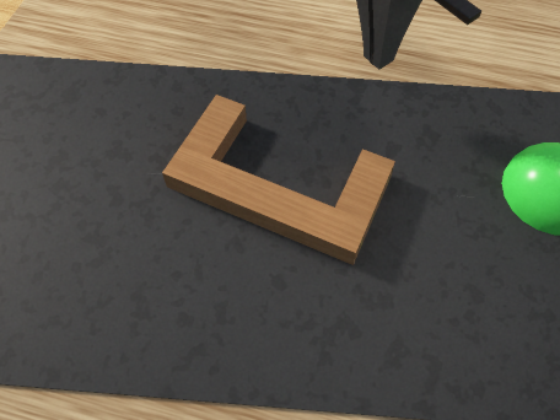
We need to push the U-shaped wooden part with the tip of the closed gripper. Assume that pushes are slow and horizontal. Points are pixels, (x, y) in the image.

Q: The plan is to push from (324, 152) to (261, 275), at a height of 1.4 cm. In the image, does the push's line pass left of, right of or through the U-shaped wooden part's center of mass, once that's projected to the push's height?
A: Right of it

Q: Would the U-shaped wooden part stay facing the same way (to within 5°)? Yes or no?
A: No
